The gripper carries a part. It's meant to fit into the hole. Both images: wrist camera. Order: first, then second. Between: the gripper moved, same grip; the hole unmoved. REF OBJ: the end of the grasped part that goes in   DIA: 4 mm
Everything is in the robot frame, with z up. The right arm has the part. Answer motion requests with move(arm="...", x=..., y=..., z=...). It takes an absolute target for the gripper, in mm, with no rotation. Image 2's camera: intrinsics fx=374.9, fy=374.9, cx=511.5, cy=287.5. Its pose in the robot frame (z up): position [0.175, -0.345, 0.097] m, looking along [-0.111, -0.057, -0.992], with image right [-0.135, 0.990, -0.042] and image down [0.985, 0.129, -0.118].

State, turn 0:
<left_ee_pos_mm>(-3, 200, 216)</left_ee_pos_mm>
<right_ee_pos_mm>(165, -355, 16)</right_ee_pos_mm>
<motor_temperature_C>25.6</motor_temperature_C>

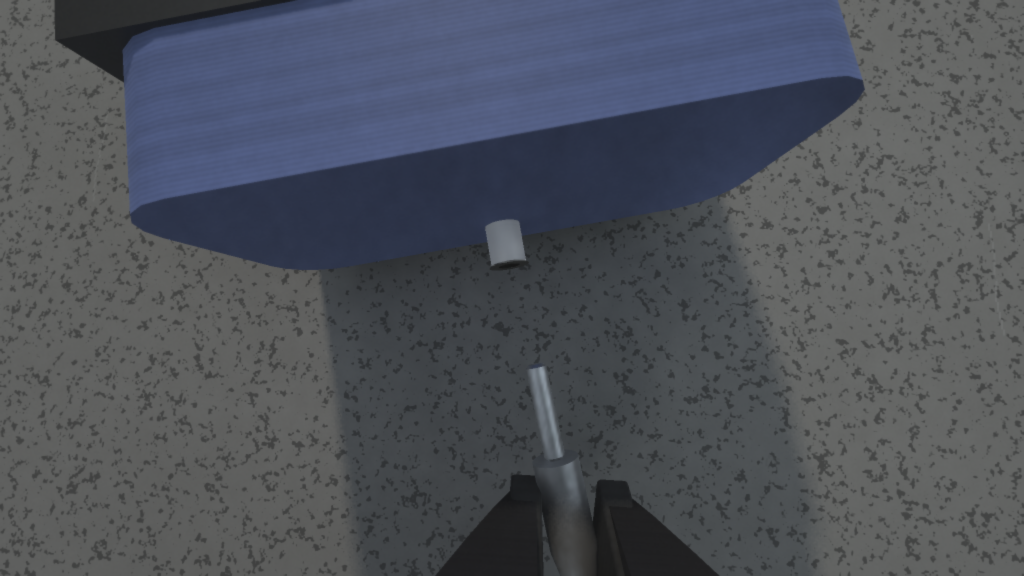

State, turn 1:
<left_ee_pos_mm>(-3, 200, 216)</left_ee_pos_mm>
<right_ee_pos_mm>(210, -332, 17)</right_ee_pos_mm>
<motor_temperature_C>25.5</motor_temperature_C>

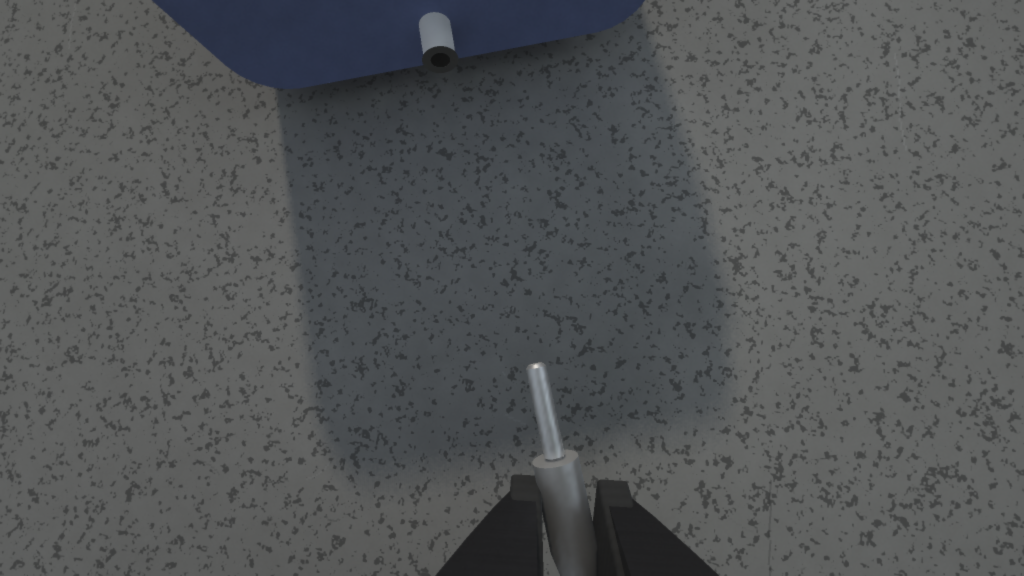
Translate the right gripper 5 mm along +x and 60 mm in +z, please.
move(arm="right", x=215, y=-332, z=77)

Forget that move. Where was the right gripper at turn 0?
(165, -355, 16)
